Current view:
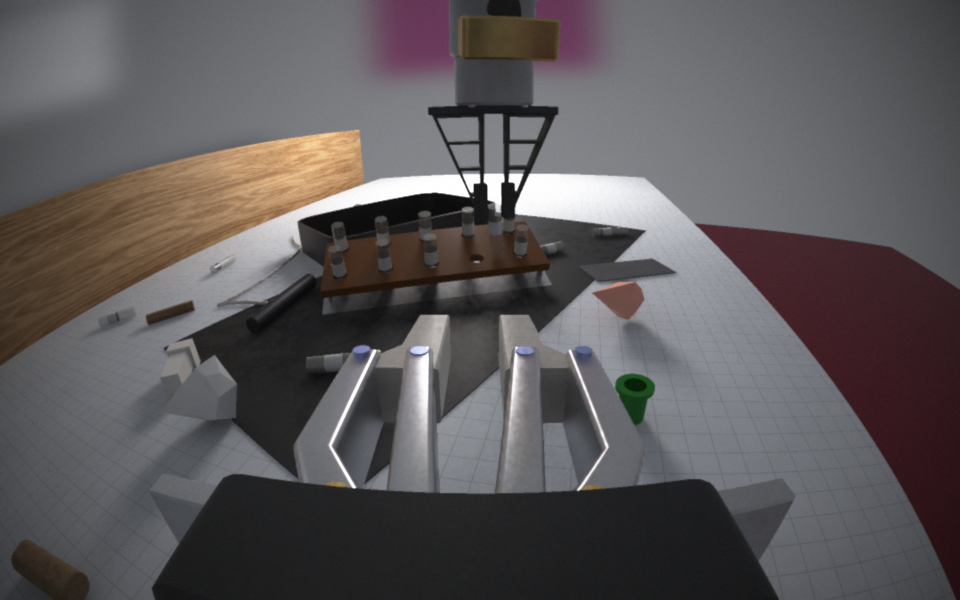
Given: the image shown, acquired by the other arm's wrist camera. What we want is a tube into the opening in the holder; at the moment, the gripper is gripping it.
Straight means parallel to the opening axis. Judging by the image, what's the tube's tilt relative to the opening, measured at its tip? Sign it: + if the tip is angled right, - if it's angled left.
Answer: 6°

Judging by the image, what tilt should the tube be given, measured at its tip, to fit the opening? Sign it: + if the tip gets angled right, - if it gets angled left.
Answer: -6°

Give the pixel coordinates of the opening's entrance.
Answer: [476, 258]

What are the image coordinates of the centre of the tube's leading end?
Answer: [497, 255]

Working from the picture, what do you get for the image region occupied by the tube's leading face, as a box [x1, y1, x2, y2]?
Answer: [492, 252, 503, 258]

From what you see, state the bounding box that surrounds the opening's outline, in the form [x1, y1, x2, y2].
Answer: [469, 254, 483, 262]

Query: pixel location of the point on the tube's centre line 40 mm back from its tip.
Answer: [494, 210]

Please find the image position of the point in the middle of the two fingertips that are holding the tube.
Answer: [494, 217]

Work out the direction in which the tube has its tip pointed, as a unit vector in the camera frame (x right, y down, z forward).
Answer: [0.08, 0.74, 0.66]

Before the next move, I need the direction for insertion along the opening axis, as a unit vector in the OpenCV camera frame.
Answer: [-0.02, 0.75, 0.67]

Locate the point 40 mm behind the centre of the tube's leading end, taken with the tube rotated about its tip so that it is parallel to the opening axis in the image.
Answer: [500, 210]

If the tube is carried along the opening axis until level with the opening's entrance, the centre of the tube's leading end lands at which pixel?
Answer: [497, 257]

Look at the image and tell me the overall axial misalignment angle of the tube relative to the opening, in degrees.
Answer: 6°
